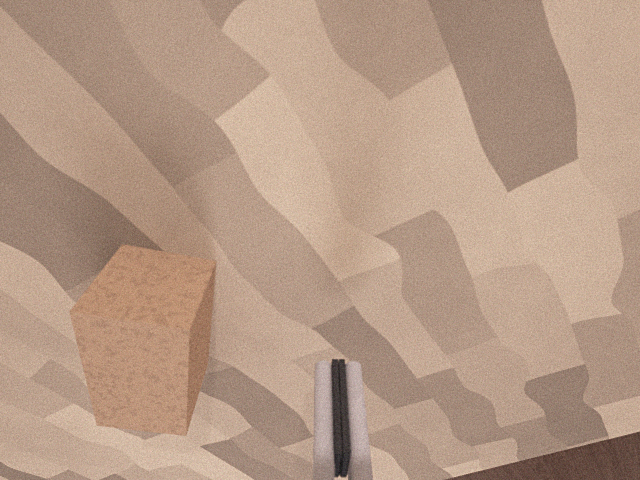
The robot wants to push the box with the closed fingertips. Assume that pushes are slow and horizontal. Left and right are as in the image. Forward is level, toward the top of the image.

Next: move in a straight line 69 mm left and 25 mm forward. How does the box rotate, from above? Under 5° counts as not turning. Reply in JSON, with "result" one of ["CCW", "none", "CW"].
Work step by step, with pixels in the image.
The push goes from (337, 371) to (139, 327).
In the image, it goes mostly left.
The center of mass is at (155, 344). Projected to the push's height, it's at (149, 357).
The push's line passes above the center of mass.
Pushing left, above the center of mass, turns it counterclockwise.
Answer: {"result": "CCW"}
